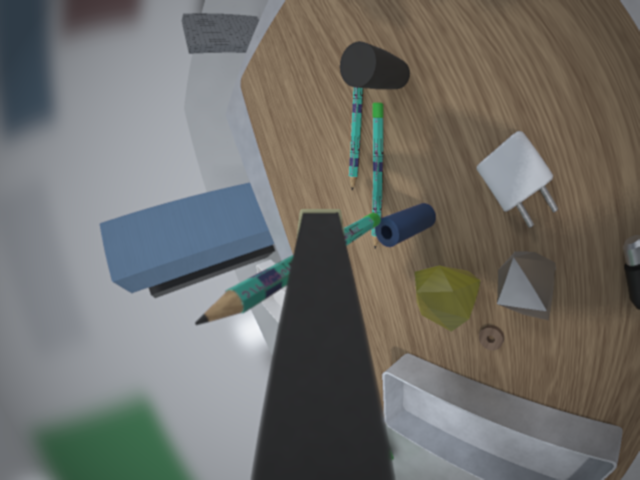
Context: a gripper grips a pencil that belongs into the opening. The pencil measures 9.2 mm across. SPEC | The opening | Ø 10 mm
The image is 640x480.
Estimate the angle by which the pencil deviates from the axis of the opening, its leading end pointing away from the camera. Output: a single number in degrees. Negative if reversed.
21

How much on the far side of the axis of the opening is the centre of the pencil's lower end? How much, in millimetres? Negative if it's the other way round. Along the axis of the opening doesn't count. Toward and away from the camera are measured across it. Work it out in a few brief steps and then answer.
Leading end at x=374, y=219, opening at x=386, y=232
Gap along the axis ≈ 2.8 mm
Pushed straight in, it lands at x=377, y=218
Its miss has a component of 3.4 px further from the camera
Scale that way ≈ 1.09 px/mm
Offset = 3.4 / 1.09 = 3.1 mm
Answer: 3.1
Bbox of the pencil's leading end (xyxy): [369, 213, 379, 224]
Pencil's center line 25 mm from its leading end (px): x=359, y=227
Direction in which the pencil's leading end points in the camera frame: [0.52, -0.27, 0.81]
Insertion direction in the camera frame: [0.79, -0.29, 0.55]
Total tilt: 22 degrees
